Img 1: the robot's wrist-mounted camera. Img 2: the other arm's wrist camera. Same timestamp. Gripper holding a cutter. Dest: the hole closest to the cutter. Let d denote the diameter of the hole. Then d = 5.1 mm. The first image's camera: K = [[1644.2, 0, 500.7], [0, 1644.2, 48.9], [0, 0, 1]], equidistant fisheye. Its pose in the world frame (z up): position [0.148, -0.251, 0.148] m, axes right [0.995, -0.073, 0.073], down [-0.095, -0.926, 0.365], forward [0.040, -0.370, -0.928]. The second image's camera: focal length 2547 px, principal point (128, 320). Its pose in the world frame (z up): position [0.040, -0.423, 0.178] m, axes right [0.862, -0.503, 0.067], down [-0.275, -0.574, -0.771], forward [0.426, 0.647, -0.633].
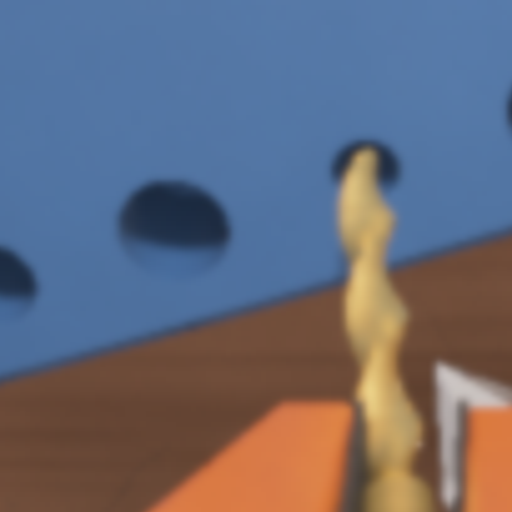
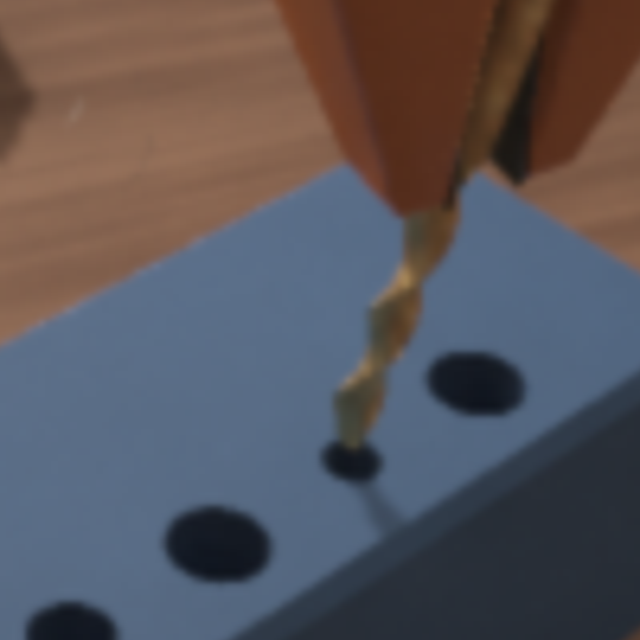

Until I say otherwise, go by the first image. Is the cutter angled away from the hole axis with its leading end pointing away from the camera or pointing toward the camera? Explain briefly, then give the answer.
Leading end at (362, 171)
30 mm back along its center line: (393, 469)
If it were straight, that would be at (361, 399)
The difference has a component of 75.9 px away from the camera
At about 14.06 px/mm, that's 75.9 / 14.06 = 5.4 mm
Its back end leans asin(5.4 / 30) = 10° that way, so its leading end points toward the camera
So: Toward
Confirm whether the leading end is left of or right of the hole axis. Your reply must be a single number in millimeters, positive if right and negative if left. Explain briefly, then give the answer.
Leading end at (362, 171), hole at (365, 172)
Gap along the axis ≈ 2.4 mm
Pushed straight in, it lands at (362, 157)
Its miss has a component of 3.4 px left
Scale that way ≈ 13.4 px/mm
Offset = 3.4 / 13.4 = 0.3 mm
So: -0.3
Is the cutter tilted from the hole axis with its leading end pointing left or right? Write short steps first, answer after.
Leading end at (362, 171)
30 mm back along its center line: (393, 469)
If it were straight, that would be at (361, 399)
The difference has a component of 32.8 px right
At about 17.28 px/mm, that's 32.8 / 17.28 = 1.9 mm
Its back end leans asin(1.9 / 30) = 4° that way, so its leading end points left
So: Left
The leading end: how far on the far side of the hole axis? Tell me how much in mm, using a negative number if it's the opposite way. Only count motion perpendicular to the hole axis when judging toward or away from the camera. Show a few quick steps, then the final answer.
The first image: leading end at (362, 171), hole at (365, 172)
The second image: leading end at (346, 430), hole at (352, 460)
Let g be the gap along the axis, d the offset away from the first image's camera, and s the offset to the right in the first image
s ≈ -0.3 mm
In the first image it looks -0.1 mm out along the axis: 0.43 g + 0.9 d = -0.1
In the second image it looks 2.3 mm out along the axis: 0.75 g - 0.55 d + 0.37 s = 2.3
Solving: g = 2.3 mm, d = -1.2 mm
So: -1.2
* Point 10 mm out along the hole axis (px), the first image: (365, 235)
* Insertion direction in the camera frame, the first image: [-0.07, -0.37, 0.93]
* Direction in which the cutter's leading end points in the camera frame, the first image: [-0.13, -0.53, 0.84]
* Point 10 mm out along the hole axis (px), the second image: (368, 368)
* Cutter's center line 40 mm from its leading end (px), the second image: (492, 72)
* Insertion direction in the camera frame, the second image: [-0.07, 0.77, 0.63]
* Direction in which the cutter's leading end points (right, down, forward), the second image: [-0.20, 0.66, 0.72]
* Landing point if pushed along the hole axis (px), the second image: (343, 451)
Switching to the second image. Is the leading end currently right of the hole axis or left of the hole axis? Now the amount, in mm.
Left, 0.9 mm
